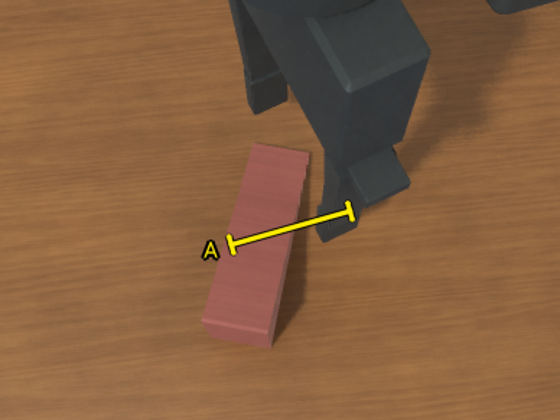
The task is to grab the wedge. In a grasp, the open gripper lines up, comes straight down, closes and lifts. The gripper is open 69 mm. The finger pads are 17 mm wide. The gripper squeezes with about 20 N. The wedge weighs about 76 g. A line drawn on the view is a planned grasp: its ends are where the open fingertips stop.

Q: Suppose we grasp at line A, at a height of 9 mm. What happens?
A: A finger hits the wedge on the way in.
